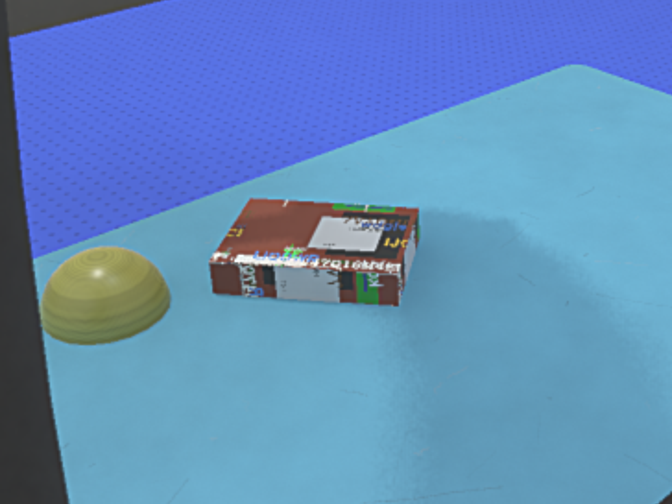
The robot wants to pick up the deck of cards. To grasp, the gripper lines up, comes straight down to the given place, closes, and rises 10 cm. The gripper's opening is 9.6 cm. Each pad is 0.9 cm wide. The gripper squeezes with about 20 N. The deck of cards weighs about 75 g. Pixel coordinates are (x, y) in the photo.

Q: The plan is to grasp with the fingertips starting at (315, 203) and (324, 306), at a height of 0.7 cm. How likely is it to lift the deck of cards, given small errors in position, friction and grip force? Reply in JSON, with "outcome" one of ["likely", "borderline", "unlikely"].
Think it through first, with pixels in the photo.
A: Way in: clear.
The fingers overlap it by 1.0 cm from their tips.
Width at the pads: 6.6 cm
Once gripped, the pads press on it about 15° from head-on.
Weight: about 75 g
Center of mass: (320, 249), 0.2 cm horizontally from the middle of where it's gripped
The pads can hold that.
Answer: {"outcome": "likely"}
